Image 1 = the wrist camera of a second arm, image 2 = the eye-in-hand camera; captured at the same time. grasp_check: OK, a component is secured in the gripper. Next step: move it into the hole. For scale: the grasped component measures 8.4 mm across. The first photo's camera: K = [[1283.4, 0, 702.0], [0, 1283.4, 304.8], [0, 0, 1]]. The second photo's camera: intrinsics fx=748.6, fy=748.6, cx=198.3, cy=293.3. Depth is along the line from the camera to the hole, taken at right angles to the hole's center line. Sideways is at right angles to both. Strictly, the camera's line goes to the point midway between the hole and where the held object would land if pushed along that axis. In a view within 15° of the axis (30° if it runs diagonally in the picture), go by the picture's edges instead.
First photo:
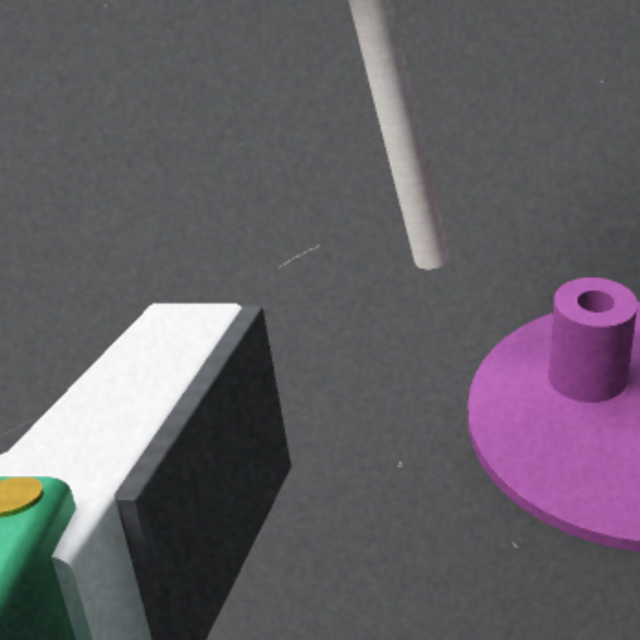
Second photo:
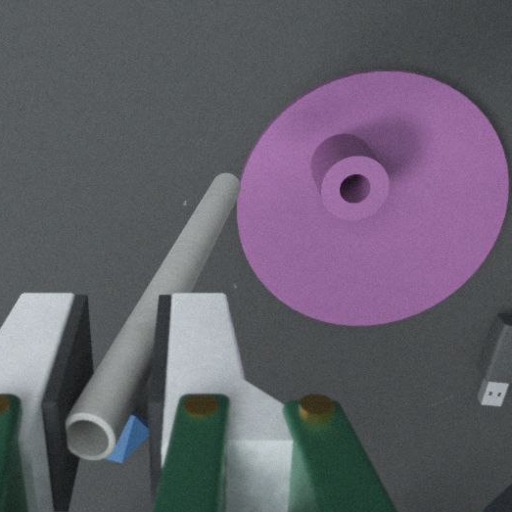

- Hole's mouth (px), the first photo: (596, 301)
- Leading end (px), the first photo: (432, 258)
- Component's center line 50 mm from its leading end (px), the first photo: (387, 71)
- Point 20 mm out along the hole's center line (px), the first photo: (603, 235)
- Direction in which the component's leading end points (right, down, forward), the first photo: [0.06, 0.78, 0.62]
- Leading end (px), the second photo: (226, 187)
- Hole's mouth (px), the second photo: (355, 188)
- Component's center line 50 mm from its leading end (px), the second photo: (190, 251)
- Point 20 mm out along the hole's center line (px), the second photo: (367, 212)
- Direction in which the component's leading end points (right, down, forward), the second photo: [0.20, -0.43, 0.88]
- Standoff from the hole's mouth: 15.3 mm
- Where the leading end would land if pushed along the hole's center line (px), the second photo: (224, 170)
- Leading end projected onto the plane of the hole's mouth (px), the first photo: (431, 310)

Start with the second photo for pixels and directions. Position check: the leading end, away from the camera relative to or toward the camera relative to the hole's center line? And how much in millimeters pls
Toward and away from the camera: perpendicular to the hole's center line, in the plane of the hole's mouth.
Toward, 19.9 mm

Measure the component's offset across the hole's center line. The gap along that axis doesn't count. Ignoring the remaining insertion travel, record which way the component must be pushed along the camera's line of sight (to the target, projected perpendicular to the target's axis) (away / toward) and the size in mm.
Away, 19.9 mm

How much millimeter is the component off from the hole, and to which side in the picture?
36.1 mm to the left

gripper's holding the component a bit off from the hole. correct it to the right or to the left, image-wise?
to the right

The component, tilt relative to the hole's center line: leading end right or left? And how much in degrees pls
Right, 10 degrees

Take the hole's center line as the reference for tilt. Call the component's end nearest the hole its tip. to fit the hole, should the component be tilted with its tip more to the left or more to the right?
left

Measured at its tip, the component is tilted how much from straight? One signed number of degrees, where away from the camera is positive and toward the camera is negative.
+6°

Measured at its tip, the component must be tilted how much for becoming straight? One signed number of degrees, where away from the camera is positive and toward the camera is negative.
-6°

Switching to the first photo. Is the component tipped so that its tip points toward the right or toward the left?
Its tip points toward the right.

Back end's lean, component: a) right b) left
b
